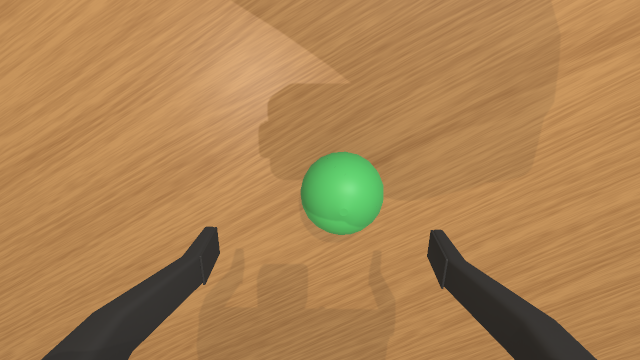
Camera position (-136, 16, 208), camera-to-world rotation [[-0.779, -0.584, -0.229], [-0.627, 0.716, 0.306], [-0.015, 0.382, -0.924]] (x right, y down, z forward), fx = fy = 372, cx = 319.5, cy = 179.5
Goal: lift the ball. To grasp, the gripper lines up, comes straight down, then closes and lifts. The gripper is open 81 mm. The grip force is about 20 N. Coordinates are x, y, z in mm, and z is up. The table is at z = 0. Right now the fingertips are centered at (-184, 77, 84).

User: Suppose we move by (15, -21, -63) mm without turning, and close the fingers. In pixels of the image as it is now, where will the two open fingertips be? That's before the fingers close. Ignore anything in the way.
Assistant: (248, 132) and (405, 134)

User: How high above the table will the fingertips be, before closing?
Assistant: 21 mm

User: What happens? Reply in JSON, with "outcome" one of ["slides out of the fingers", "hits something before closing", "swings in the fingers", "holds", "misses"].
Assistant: {"outcome": "misses"}
